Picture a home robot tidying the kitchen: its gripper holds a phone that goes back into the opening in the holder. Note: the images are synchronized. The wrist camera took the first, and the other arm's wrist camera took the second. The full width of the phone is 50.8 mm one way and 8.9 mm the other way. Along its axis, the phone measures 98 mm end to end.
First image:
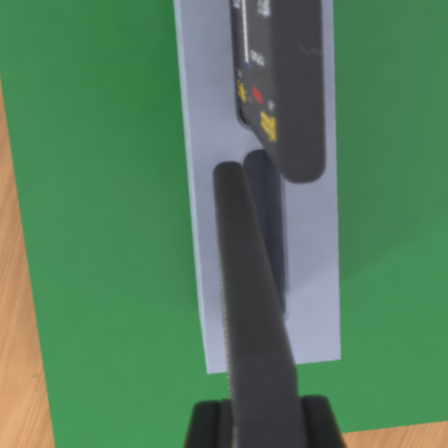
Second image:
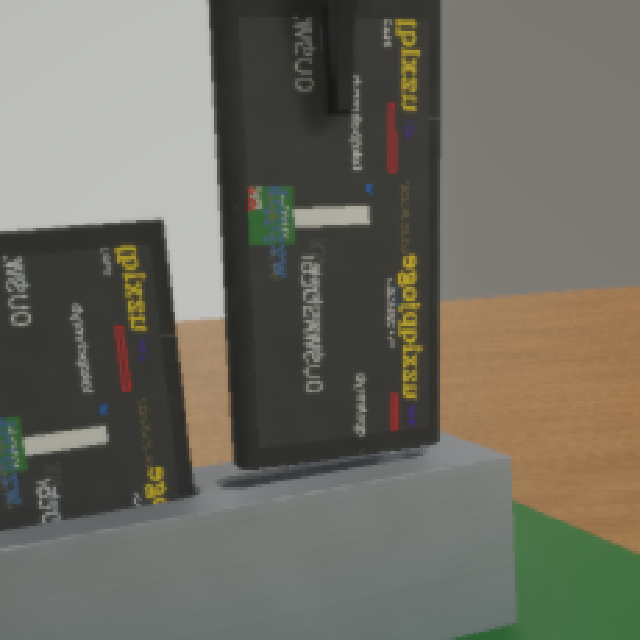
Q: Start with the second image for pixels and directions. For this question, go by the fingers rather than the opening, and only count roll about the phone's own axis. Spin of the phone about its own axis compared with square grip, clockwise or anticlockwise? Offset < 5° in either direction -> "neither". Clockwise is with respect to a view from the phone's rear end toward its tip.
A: neither

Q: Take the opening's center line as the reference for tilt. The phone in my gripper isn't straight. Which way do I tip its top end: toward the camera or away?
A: Away from the camera.

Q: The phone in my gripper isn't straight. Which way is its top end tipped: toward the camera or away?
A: Toward the camera.

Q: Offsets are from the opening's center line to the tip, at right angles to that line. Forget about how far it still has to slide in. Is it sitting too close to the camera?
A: Yes

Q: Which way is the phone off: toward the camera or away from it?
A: Toward the camera, 8.9 mm.

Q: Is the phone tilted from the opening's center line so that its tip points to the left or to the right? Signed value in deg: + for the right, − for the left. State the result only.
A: -2.9

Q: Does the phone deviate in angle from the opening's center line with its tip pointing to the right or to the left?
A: Left
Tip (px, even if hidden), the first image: (233,249)
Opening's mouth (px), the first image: (265,240)
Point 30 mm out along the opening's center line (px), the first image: (283,281)
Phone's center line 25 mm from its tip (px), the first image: (239,289)
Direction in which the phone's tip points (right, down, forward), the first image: [-0.06, -0.31, 0.95]
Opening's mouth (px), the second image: (325,466)
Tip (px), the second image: (339,453)
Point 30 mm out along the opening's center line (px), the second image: (315,343)
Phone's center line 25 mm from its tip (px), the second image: (336,346)
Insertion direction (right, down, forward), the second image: [0.08, 0.96, 0.25]
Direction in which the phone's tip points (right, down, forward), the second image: [0.02, 0.96, 0.28]
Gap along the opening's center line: 5.1 mm
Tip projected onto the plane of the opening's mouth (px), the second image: (340,474)
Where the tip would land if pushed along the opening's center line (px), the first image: (232,243)
